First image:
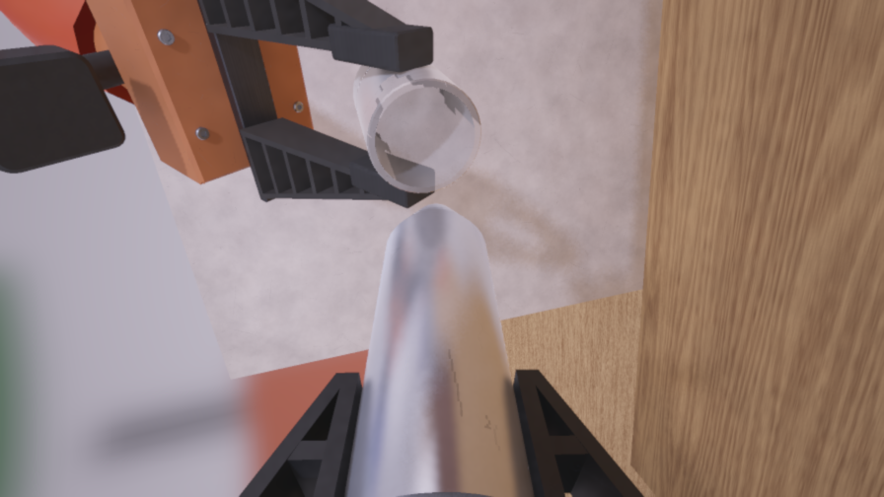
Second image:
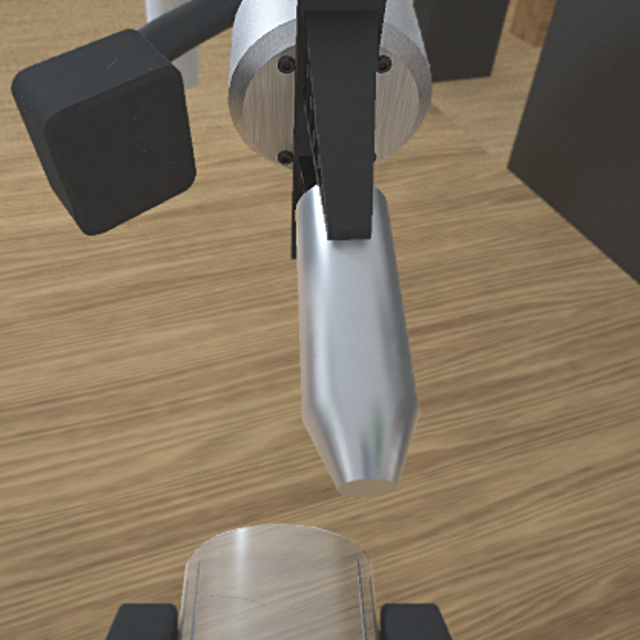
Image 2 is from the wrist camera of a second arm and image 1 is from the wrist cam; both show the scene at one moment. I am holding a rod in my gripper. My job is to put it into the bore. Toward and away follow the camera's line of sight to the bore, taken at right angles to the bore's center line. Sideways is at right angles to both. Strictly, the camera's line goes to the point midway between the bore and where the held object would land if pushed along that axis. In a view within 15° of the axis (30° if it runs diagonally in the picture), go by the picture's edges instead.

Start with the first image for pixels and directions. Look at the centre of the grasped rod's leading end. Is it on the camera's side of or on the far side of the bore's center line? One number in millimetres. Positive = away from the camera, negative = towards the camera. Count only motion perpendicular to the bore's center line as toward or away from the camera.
14

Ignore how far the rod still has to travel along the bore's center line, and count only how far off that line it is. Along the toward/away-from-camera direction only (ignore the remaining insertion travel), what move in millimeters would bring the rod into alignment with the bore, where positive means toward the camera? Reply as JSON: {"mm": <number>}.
{"mm": 14}

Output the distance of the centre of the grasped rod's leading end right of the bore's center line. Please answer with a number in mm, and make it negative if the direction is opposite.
-8

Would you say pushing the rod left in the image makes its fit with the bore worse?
Yes

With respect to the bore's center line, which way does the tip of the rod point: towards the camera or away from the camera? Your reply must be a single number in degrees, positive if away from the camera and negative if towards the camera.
6
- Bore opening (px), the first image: (426, 141)
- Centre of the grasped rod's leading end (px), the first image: (435, 222)
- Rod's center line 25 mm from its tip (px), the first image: (436, 286)
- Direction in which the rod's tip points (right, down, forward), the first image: [-0.02, -0.59, 0.81]
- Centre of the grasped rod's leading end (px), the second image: (367, 488)
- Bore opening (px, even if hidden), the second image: (278, 571)
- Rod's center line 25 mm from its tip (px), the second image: (355, 365)
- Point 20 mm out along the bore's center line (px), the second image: (278, 464)
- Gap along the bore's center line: 14 mm
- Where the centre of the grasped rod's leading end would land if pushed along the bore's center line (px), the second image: (377, 567)
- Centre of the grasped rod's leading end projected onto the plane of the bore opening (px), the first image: (423, 196)
